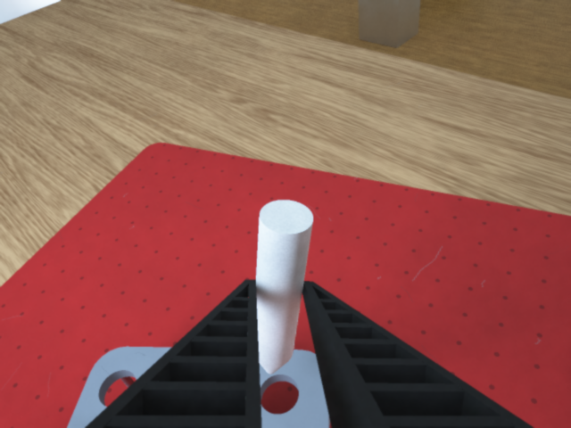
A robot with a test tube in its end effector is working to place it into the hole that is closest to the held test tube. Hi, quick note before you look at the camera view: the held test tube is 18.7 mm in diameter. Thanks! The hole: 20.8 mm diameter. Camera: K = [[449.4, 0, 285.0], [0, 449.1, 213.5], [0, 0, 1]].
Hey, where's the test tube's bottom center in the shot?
(270, 369)
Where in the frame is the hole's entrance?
(278, 393)
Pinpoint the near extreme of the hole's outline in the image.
(285, 412)
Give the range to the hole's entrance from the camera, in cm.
24.9 cm
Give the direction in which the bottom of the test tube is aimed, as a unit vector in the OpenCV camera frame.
[-0.08, 0.78, 0.62]
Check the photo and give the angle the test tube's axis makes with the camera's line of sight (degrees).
32°
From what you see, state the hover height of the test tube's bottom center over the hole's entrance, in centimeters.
2.3 cm
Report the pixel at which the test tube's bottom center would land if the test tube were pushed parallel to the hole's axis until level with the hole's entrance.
(277, 390)
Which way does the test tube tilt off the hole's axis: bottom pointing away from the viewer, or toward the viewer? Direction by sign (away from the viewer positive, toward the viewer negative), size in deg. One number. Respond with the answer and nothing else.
-1
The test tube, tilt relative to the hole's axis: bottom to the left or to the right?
left
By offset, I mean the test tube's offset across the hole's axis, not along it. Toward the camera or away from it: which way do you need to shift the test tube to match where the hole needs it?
Toward
